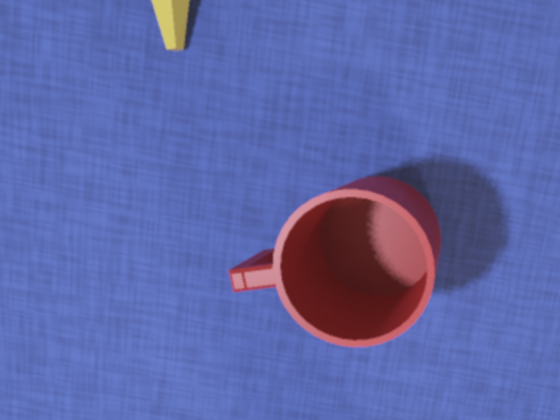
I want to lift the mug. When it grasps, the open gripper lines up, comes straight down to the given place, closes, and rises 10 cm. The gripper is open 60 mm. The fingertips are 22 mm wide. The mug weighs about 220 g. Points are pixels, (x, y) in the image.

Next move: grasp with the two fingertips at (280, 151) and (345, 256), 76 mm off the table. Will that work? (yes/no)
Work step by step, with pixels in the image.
Way in: clear.
The fingers overlap it by 13 mm from their tips.
Width at the pads: 6 mm
Once gripped, the pads press on it about 5° from head-on.
Weight: about 220 g
Center of mass: (359, 252), 35 mm horizontally from the middle of where it's gripped
The pads can hold that.
Answer: yes
